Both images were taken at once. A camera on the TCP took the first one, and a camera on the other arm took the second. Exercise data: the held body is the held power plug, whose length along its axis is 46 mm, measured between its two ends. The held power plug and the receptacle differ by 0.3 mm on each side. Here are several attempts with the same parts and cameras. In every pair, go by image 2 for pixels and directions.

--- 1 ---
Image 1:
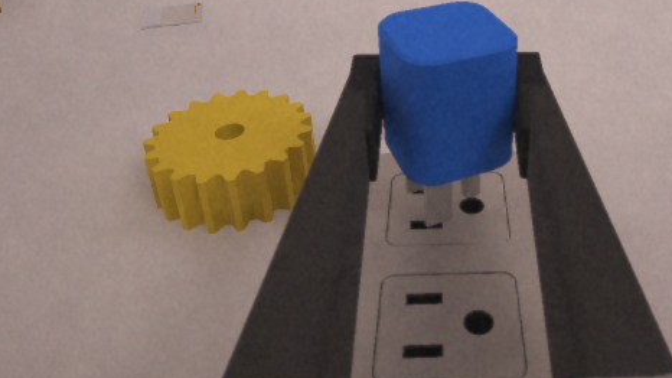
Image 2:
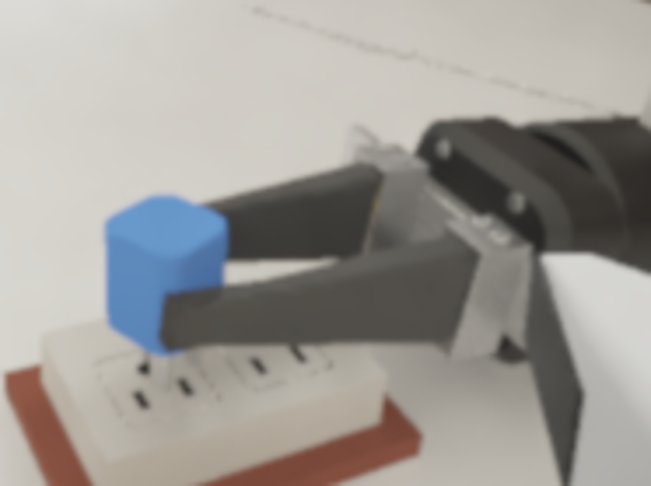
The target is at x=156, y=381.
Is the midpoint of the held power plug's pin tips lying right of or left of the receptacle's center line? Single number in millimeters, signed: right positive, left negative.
2

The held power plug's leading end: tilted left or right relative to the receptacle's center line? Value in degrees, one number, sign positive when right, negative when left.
0

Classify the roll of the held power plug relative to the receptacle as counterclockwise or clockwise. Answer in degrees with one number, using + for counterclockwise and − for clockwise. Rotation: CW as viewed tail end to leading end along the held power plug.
23

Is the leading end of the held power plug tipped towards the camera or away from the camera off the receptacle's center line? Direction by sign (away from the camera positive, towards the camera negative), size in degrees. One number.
0

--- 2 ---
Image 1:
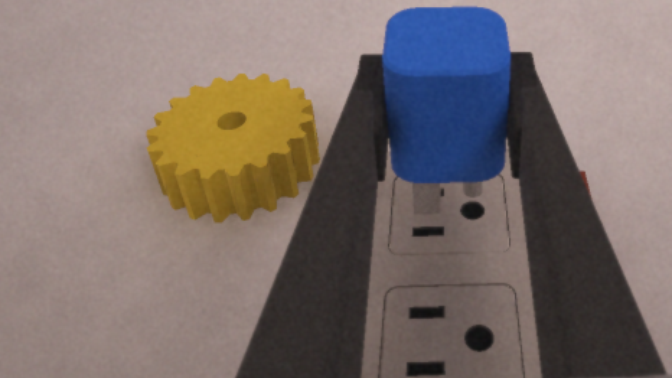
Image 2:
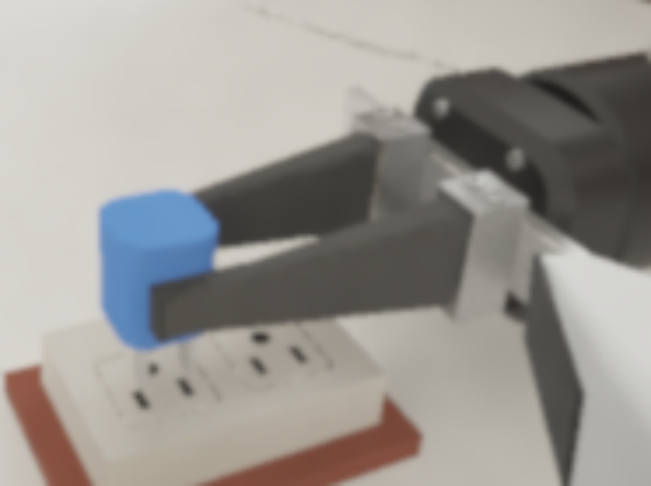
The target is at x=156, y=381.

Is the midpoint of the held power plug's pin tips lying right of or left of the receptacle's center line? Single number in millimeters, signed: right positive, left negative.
0

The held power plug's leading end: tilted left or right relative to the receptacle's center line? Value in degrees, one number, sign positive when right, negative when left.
0

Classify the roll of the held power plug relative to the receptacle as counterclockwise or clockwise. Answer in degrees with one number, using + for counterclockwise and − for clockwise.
0

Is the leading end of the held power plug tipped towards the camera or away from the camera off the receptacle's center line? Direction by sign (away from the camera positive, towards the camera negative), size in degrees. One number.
0

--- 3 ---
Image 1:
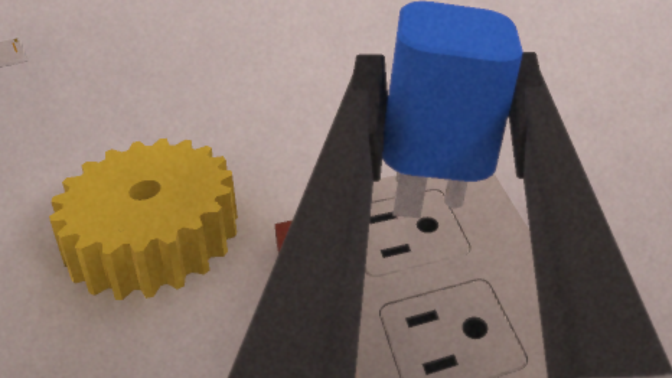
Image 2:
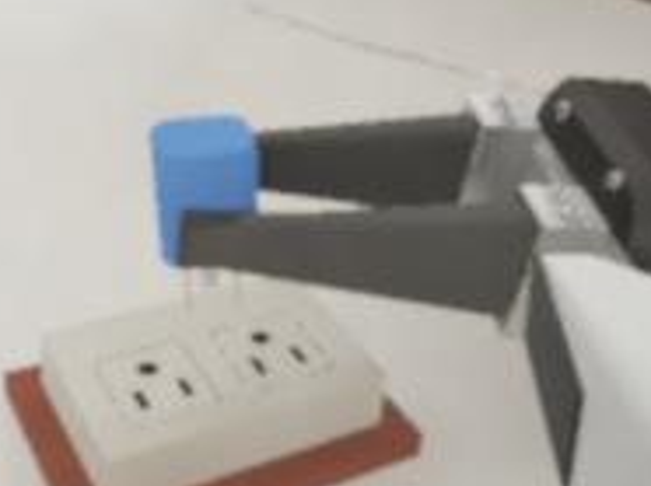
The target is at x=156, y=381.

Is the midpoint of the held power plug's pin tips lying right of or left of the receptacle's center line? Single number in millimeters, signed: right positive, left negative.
14

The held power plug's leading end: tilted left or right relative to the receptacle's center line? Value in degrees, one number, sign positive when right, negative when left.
5

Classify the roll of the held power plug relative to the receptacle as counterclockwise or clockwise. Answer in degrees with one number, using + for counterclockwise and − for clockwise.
-20

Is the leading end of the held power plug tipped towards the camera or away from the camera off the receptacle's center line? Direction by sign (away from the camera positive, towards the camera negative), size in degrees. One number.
-5
